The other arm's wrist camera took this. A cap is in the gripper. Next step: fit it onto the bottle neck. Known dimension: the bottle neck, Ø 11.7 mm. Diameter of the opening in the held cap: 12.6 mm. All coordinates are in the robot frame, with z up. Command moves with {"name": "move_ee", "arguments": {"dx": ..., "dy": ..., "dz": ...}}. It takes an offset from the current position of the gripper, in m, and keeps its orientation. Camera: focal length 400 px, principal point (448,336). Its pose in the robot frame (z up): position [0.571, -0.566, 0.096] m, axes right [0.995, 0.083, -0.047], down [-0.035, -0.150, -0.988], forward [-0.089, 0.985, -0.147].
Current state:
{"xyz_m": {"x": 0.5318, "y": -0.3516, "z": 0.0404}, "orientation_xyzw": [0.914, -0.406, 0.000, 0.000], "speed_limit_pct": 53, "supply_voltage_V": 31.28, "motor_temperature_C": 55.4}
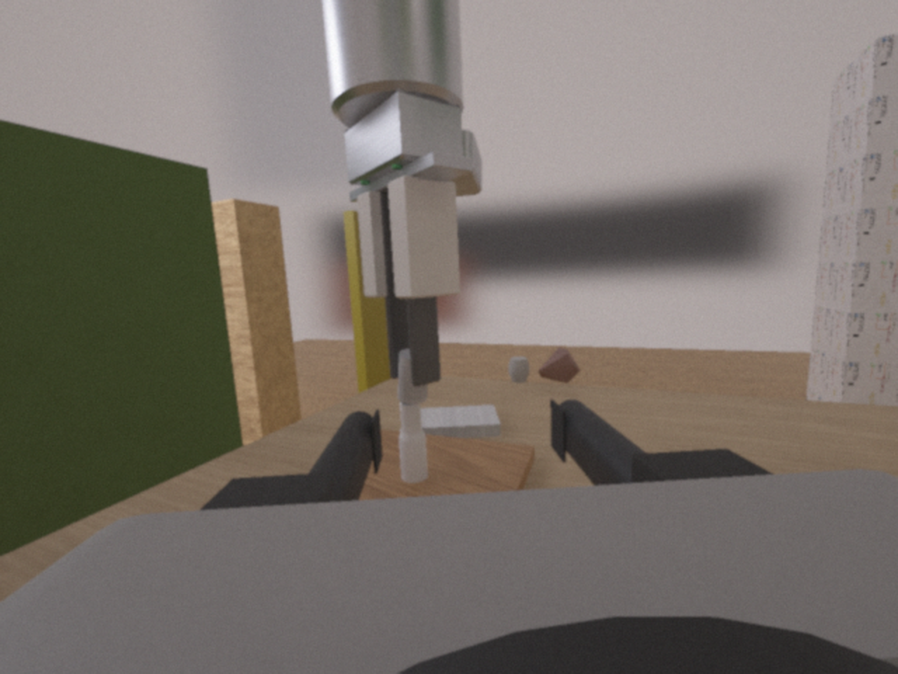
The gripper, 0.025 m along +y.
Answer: {"name": "move_ee", "arguments": {"dx": 0.0000, "dy": 0.0250, "dz": 0.0000}}
